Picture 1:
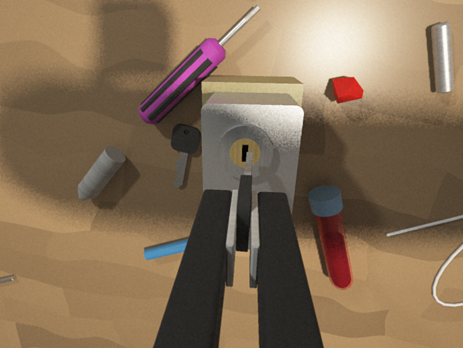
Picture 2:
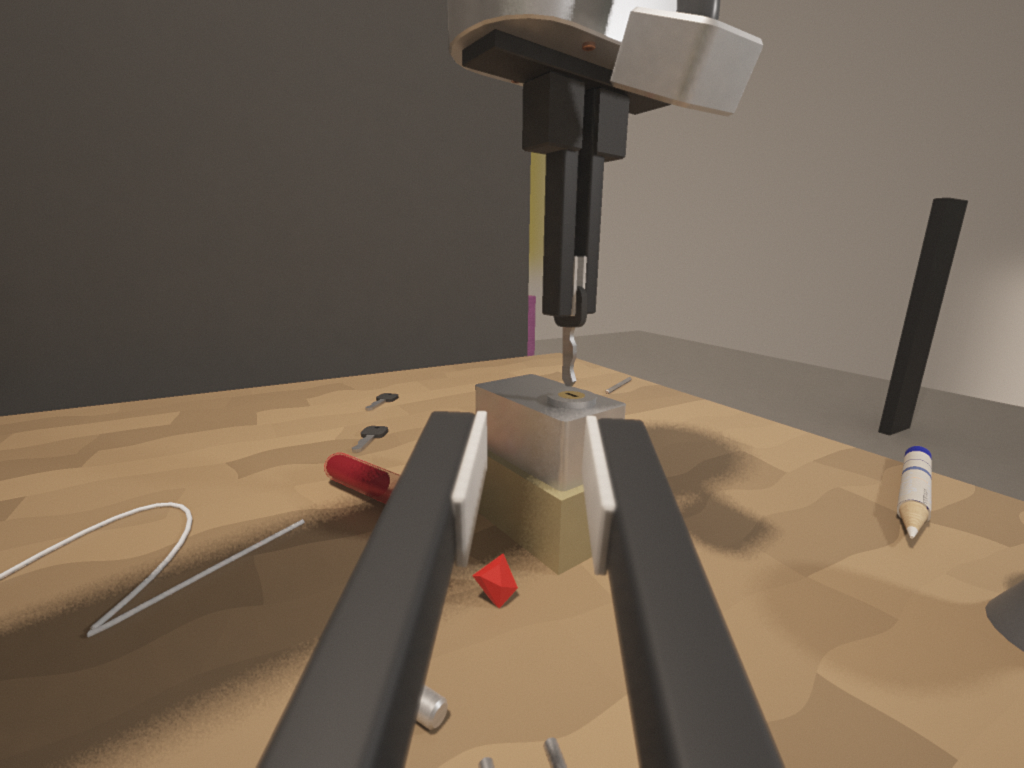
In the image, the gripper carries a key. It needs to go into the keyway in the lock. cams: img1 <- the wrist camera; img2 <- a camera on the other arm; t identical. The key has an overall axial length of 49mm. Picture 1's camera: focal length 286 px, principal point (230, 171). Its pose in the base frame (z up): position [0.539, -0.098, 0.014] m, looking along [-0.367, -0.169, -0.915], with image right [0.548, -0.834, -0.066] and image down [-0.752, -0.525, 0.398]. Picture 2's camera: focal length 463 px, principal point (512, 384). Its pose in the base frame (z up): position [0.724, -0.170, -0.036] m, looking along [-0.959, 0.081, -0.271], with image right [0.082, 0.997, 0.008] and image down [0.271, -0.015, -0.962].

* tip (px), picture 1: (249, 156)
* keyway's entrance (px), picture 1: (245, 153)
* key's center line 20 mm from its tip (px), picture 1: (247, 180)
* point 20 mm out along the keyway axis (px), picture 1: (244, 171)
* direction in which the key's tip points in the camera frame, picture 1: [0.10, -0.48, 0.87]
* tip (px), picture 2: (569, 386)
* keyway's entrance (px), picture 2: (571, 394)
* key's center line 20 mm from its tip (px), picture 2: (569, 346)
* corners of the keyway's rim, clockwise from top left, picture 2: (564, 393), (568, 392), (579, 396), (575, 397)
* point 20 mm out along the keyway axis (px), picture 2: (573, 356)
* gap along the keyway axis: 5 mm
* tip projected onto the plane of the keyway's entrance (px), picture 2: (568, 395)
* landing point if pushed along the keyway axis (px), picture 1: (249, 152)
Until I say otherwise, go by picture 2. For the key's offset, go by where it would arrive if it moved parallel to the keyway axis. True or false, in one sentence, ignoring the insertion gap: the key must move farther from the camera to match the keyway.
True, it must move farther from the camera.
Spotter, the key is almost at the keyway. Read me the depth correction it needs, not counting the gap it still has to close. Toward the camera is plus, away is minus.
-2 mm
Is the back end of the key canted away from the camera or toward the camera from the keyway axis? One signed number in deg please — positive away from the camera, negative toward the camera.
5
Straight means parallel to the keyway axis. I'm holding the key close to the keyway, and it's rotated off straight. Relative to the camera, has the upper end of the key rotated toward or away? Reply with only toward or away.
away
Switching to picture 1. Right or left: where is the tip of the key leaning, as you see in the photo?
right
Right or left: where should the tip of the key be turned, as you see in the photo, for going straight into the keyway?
left
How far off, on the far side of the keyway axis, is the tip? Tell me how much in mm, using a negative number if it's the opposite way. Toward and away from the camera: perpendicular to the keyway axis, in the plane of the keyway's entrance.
0
